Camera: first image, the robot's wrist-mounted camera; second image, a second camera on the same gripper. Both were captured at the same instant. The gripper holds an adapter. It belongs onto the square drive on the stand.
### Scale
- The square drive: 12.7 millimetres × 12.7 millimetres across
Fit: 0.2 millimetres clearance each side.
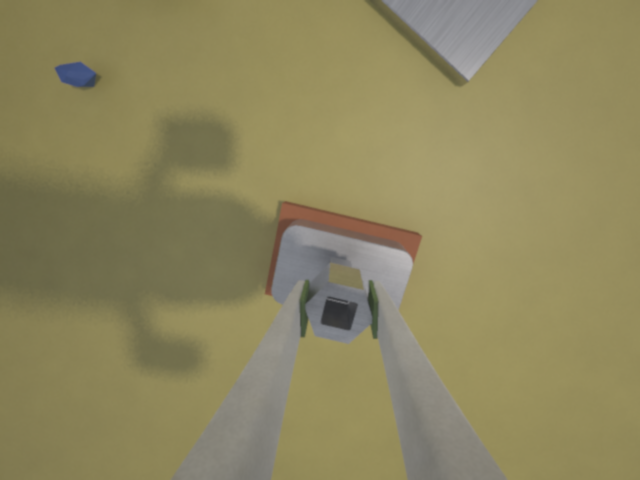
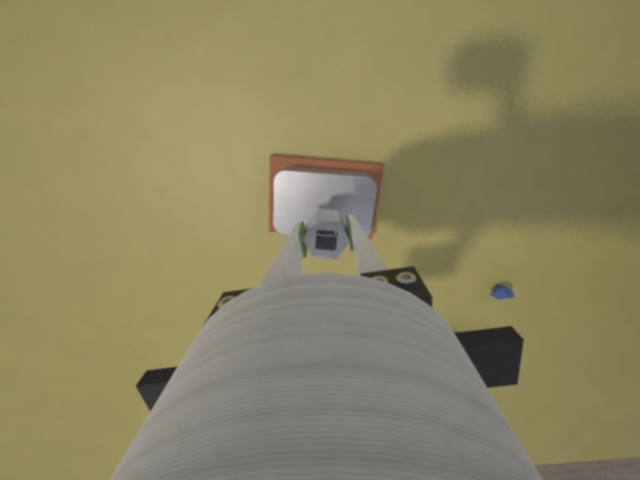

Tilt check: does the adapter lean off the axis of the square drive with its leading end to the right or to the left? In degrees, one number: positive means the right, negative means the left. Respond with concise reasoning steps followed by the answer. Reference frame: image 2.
Leading end at (326, 226)
20 mm back along its center line: (326, 238)
If it were straight, that would be at (326, 238)
The difference has a component of 0.1 px to the left
At about 1.62 px/mm, that's 0.1 / 1.62 = 0.1 mm
Its rear end leans asin(0.1 / 20) = 0° that way
Final answer: 0
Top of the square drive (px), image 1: (338, 288)
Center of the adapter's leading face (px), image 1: (338, 289)
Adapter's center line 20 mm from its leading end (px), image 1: (338, 310)
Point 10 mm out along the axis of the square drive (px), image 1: (338, 298)
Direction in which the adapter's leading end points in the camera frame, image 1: [0.04, -0.23, 0.97]
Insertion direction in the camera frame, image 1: [0.05, -0.23, 0.97]
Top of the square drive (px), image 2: (326, 226)
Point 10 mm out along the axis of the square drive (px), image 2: (326, 232)
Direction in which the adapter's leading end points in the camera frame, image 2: [0.00, -0.37, 0.93]
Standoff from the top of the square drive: 0.4 mm
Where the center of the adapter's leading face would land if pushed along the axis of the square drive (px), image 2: (326, 226)
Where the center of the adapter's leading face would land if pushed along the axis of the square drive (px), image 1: (338, 288)
